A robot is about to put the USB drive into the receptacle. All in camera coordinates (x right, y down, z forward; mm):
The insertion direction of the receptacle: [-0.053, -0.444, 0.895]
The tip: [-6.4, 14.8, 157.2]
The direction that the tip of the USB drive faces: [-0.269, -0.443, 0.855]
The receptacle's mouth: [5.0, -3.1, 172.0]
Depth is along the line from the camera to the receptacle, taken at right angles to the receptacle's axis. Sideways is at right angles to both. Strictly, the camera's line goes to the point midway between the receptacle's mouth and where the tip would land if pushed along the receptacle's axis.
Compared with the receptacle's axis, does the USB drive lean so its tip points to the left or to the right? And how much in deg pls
left, 12.4°
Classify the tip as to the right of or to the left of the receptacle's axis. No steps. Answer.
left
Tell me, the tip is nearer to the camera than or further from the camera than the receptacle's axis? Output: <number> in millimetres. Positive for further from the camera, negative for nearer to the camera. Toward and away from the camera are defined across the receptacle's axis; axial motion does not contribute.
8
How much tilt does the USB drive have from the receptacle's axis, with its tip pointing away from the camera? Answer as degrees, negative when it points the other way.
-2.1
